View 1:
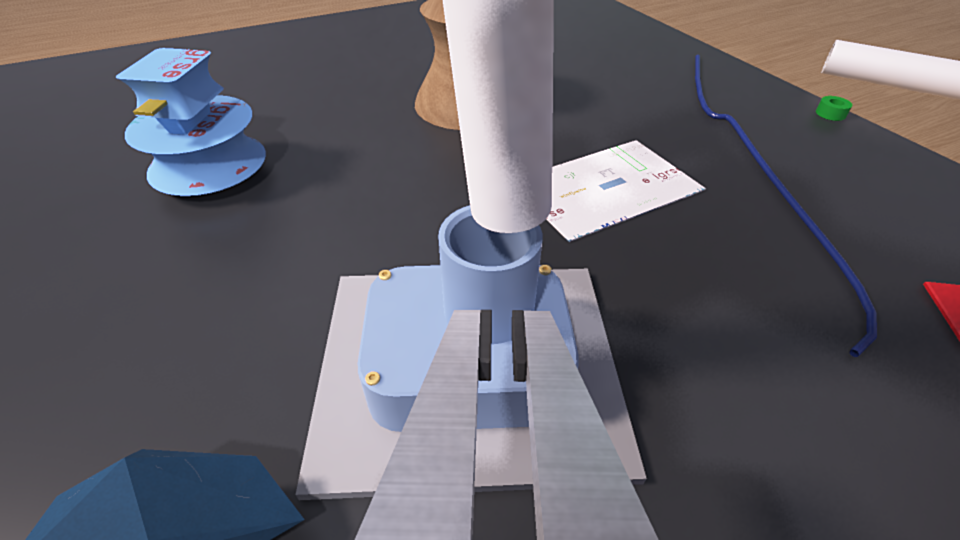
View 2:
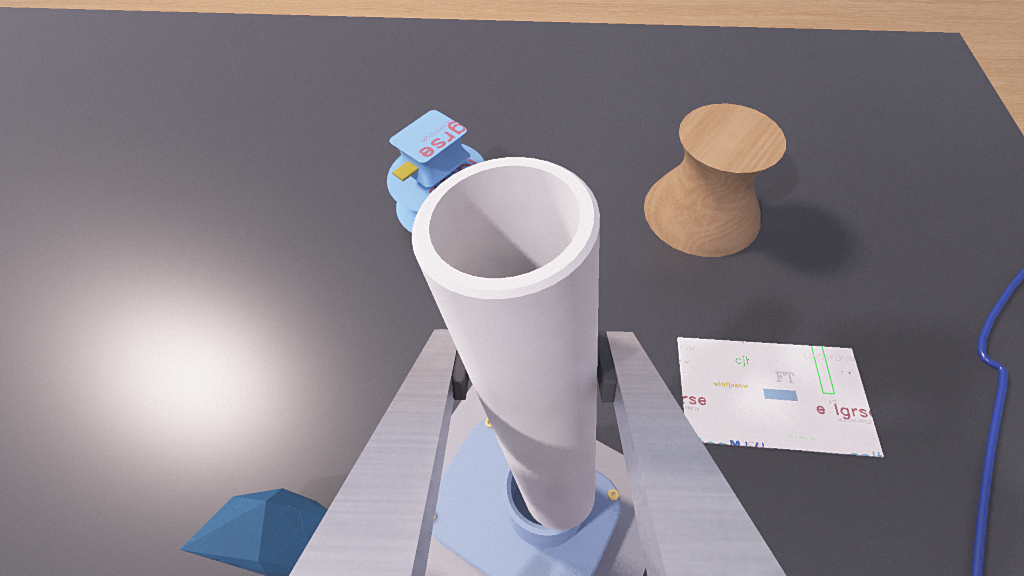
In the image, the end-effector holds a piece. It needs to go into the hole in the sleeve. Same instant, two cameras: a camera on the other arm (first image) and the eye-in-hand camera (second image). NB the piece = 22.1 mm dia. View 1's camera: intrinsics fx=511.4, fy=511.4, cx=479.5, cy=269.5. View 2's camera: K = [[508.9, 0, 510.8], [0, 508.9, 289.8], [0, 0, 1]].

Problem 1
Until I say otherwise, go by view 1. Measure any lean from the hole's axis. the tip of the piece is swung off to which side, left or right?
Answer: right
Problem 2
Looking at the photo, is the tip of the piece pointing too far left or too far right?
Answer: It's pointing too far right.
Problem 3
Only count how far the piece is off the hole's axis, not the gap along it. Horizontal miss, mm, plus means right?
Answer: 6 mm
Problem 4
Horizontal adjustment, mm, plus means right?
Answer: -6 mm
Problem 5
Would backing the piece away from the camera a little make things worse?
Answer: No
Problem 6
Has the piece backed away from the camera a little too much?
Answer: No
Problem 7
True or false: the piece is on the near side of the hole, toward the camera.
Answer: True
